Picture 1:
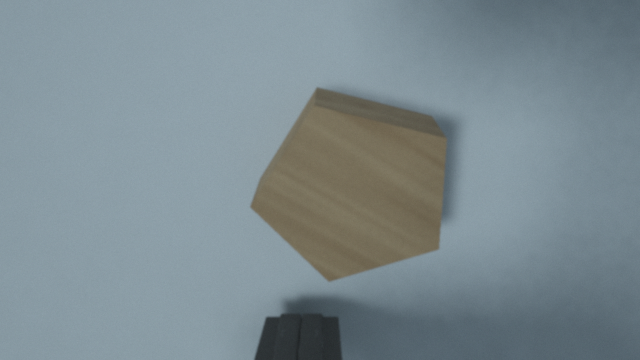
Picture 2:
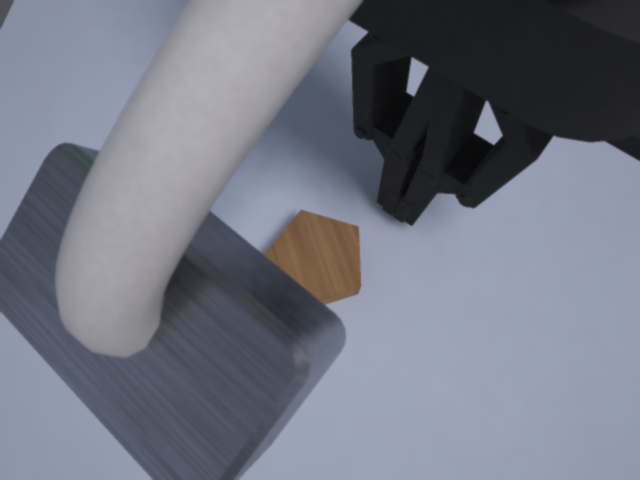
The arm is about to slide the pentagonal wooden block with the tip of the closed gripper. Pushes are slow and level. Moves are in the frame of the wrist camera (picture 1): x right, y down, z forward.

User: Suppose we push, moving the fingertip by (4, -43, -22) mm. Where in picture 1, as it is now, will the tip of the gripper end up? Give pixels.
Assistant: (320, 184)

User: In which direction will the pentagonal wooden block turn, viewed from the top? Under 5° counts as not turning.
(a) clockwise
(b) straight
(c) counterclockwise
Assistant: a
